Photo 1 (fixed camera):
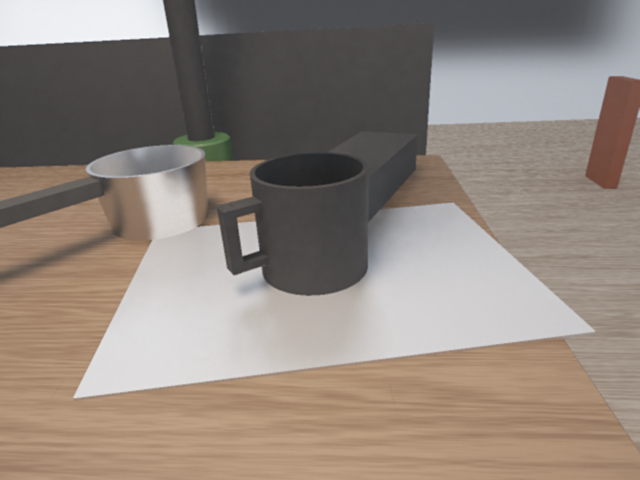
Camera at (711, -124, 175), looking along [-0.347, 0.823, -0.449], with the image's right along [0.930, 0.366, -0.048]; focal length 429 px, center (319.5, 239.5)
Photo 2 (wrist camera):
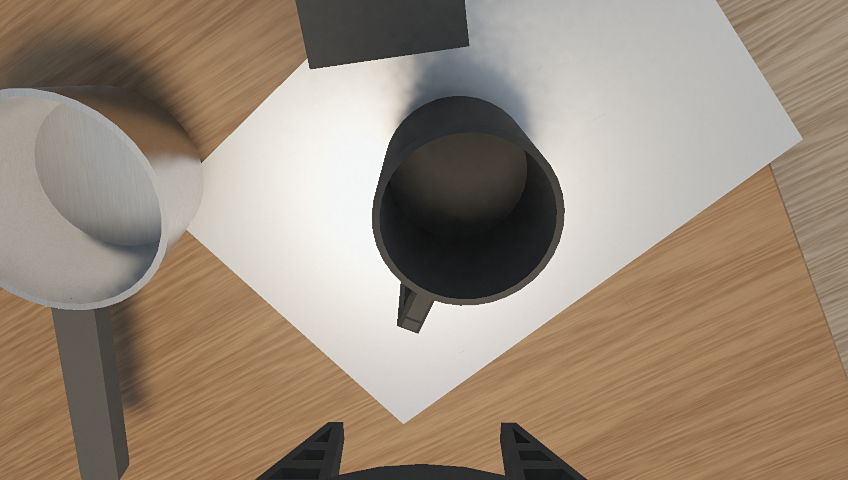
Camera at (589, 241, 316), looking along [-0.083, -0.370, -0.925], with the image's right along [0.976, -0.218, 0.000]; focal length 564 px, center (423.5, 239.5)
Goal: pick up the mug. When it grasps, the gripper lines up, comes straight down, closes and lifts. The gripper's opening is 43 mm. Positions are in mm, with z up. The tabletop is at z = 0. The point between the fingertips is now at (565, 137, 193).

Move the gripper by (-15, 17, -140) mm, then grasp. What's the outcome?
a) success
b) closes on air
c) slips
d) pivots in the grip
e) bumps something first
a

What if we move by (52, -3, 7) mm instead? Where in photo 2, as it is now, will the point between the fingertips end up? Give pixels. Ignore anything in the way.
(624, 425)

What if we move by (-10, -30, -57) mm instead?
(414, 394)

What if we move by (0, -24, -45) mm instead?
(436, 396)

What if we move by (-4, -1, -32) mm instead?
(411, 367)

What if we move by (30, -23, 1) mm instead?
(542, 478)

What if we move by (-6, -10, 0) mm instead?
(408, 462)
